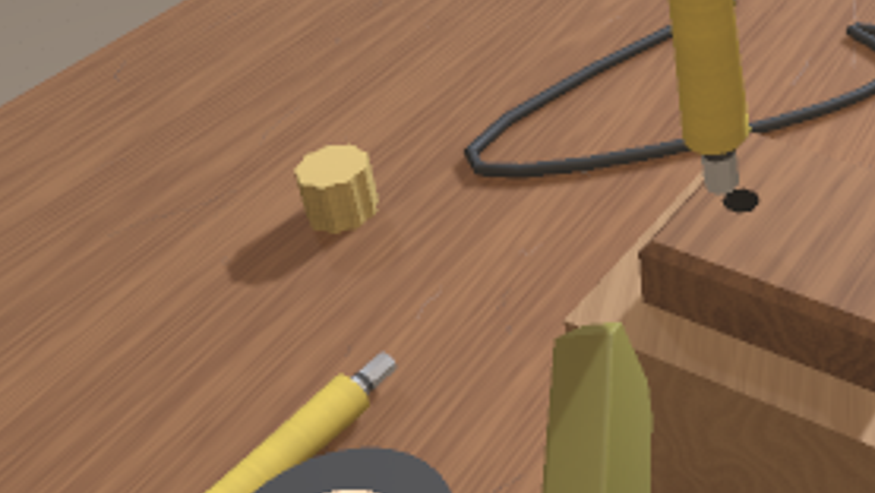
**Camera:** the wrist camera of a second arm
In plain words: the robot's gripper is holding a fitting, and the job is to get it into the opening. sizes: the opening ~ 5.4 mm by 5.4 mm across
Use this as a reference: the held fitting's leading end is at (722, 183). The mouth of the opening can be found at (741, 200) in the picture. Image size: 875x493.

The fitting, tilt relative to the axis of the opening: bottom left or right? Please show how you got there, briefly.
Bottom at (722, 183)
30 mm back along its center line: (702, 11)
If it were straight, that would be at (715, 3)
The difference has a component of 13.4 px left
At about 7.79 px/mm, that's 13.4 / 7.79 = 1.7 mm
Its tail end leans asin(1.7 / 30) = 3° that way, so its bottom points right
So: Right
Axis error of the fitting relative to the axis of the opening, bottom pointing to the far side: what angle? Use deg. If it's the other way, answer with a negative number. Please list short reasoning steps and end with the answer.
If it were straight, the fitting would be seen about 51° from end-on
It's seen about 47° from end-on
Its tail end leans 51 - 47 = 4° to the near side, so its bottom points to the far side
So: 4
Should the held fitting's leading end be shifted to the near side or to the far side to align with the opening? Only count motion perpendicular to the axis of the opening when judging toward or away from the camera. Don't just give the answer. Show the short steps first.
Bottom at (722, 183), opening at (741, 200)
Gap along the axis ≈ 7.5 mm
Pushed straight in, it lands at (723, 223)
Its miss has a component of 22.2 px to the near side
Scale that way ≈ 4.46 px/mm
Offset = 22.2 / 4.46 = 5.0 mm
So: Far side
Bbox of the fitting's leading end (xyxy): [704, 171, 739, 195]
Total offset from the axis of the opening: 5.7 mm
